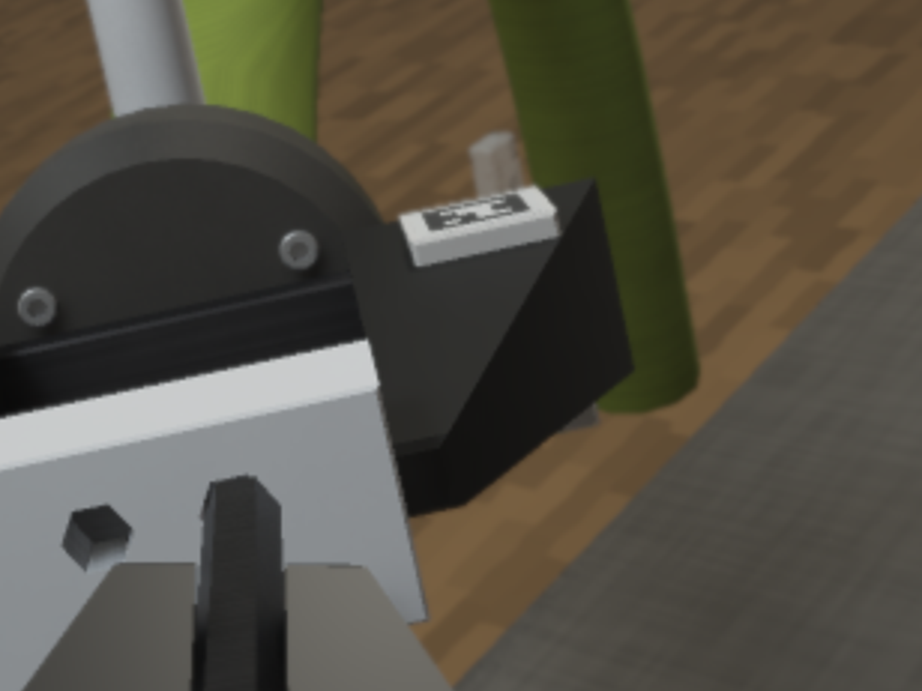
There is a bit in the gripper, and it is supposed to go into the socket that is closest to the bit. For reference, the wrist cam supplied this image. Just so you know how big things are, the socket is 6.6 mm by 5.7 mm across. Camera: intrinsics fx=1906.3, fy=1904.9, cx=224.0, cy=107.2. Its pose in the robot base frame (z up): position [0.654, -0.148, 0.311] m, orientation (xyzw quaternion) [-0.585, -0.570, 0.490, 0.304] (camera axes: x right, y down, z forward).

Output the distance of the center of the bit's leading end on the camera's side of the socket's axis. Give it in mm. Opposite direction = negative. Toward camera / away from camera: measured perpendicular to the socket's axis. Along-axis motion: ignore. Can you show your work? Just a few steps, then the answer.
Tip at (242, 510), socket at (235, 509)
Gap along the axis ≈ 10.4 mm
Pushed straight in, it lands at (242, 470)
Its miss has a component of 39.0 px toward the camera
Scale that way ≈ 11.21 px/mm
Offset = 39.0 / 11.21 = 3.5 mm
Final answer: 3.5

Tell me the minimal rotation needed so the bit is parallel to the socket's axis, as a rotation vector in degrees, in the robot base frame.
[0, 0, 0]

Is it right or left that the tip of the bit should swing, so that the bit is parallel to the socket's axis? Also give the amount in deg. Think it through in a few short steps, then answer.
Tip at (242, 510)
30 mm back along its center line: (239, 661)
If it were straight, that would be at (239, 661)
The difference has a component of 0.0 px left
At about 15.33 px/mm, that's 0.0 / 15.33 = 0.0 mm
Its tail end leans asin(0.0 / 30) = 0° that way
Final answer: 0°

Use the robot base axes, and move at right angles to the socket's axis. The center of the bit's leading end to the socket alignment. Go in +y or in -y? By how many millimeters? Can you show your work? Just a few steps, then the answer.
Move right ≈ -0.5 mm, along [-0.11, 0.96, -0.24]
Move away from the camera ≈ 3.5 mm, along [0.26, -0.21, -0.94]
y: -0.5 × 0.96 + 3.5 × -0.21 = -1.2 mm
Final answer: 1.2 mm -y

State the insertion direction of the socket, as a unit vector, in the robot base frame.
[-0.96, -0.17, -0.23]

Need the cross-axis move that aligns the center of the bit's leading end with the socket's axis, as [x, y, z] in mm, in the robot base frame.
[1.0, -1.2, -3.2]

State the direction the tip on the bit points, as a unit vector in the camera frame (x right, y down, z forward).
[0.01, -0.12, 0.99]

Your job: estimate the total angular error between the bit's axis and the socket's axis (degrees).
0
